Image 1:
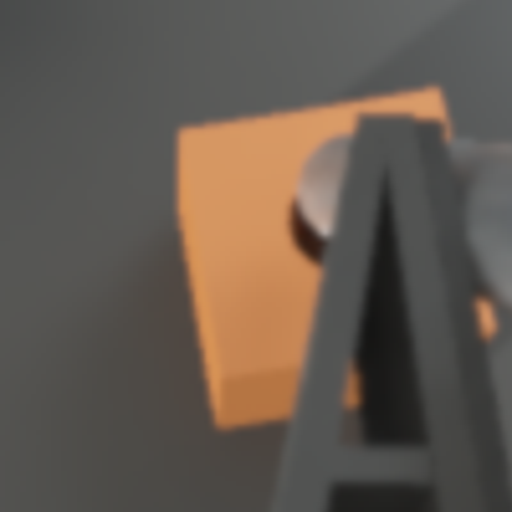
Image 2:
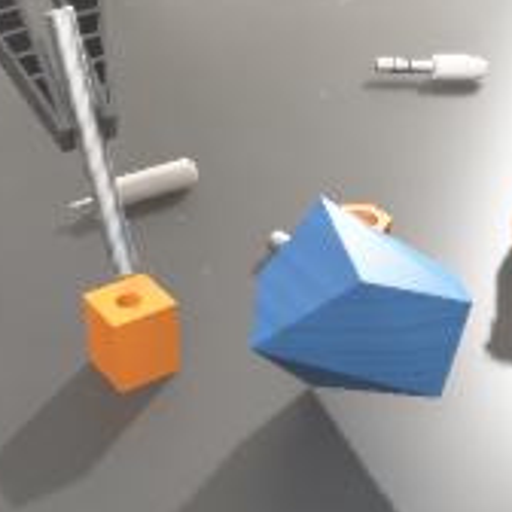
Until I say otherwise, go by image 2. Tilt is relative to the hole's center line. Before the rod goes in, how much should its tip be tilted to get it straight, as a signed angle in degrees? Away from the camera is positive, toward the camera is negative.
+17°
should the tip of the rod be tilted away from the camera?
yes
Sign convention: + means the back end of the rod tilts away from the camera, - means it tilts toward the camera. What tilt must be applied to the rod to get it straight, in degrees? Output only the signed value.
-17
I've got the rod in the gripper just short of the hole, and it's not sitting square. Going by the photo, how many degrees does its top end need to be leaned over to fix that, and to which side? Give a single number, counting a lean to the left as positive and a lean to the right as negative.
-11°
